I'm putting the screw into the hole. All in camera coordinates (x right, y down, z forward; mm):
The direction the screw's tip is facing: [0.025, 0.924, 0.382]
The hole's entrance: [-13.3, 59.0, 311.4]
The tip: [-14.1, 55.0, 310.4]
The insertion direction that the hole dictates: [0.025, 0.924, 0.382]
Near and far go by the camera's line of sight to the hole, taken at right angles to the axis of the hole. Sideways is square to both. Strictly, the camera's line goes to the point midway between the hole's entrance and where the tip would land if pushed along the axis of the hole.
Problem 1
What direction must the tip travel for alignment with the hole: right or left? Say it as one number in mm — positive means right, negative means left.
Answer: 0.7

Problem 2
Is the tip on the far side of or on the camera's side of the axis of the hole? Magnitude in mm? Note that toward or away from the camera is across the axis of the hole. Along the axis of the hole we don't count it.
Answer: Far side, 0.7 mm

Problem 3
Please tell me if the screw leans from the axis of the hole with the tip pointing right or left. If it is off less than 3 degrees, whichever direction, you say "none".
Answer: none
